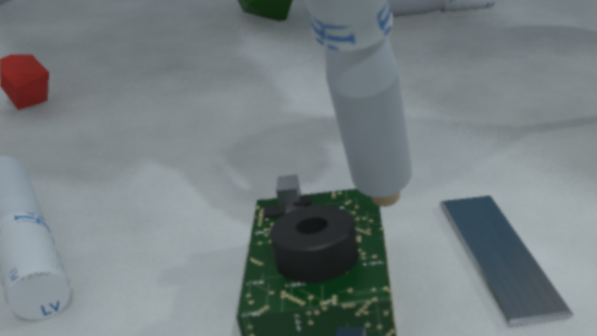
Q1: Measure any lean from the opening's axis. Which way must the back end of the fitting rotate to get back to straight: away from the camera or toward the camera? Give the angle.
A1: Away from the camera, 22.8°
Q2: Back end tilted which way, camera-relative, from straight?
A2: Toward the camera.
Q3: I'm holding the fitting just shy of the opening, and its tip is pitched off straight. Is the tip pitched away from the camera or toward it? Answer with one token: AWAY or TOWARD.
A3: AWAY
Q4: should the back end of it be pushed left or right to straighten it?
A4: right
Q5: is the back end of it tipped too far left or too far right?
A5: left
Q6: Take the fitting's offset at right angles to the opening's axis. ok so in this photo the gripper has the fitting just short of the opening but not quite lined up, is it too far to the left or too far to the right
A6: too far to the right
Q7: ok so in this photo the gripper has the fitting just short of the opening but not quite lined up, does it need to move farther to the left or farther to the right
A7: farther to the left
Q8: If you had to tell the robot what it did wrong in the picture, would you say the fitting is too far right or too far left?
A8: I'd say it's too far right.
